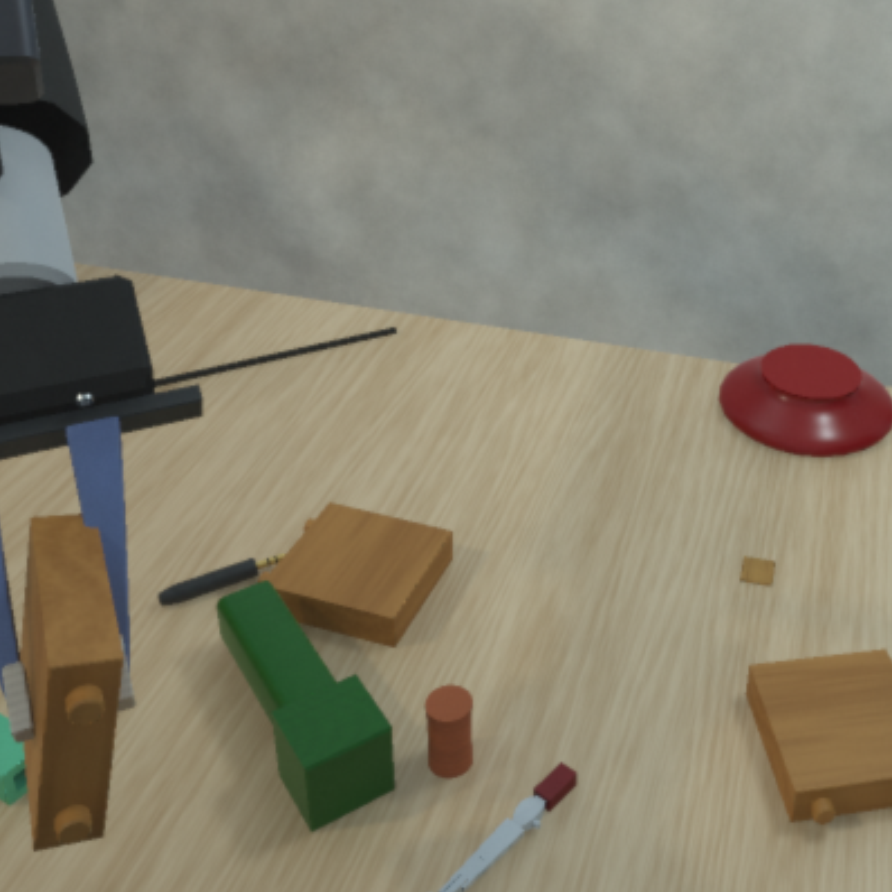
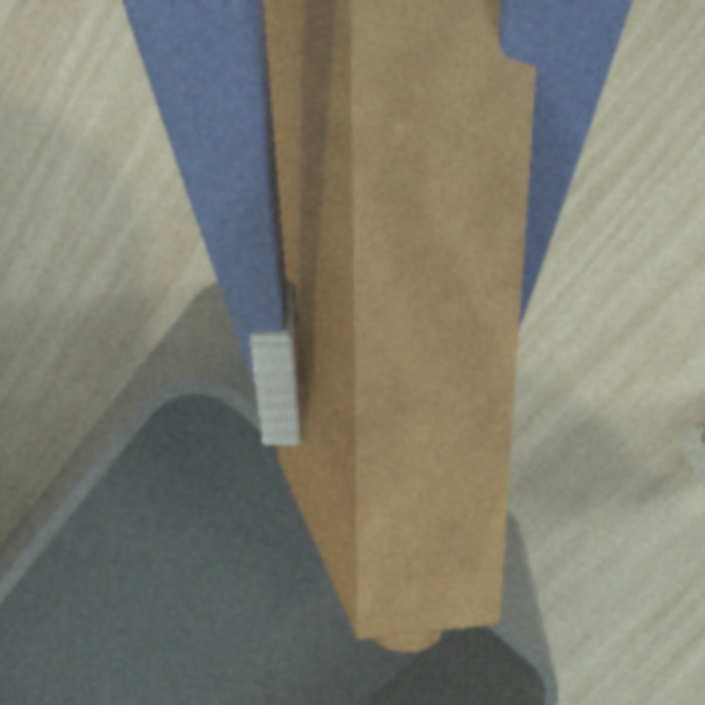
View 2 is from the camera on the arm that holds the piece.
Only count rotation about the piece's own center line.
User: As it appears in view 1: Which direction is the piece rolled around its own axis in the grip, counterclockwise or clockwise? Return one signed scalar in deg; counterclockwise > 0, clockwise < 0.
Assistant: -12.5
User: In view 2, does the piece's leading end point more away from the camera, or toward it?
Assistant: Away
